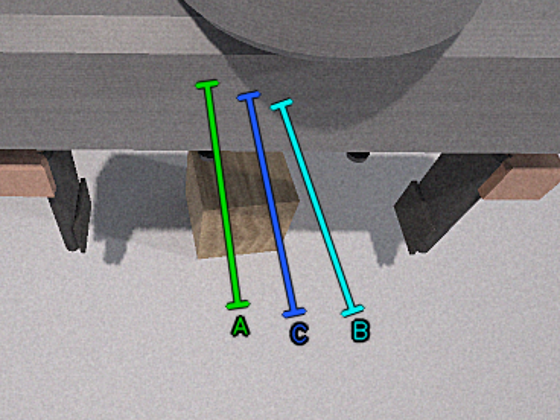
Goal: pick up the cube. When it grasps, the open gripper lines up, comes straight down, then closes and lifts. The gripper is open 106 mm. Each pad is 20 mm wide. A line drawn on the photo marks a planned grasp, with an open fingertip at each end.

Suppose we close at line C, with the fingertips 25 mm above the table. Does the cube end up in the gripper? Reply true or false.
true
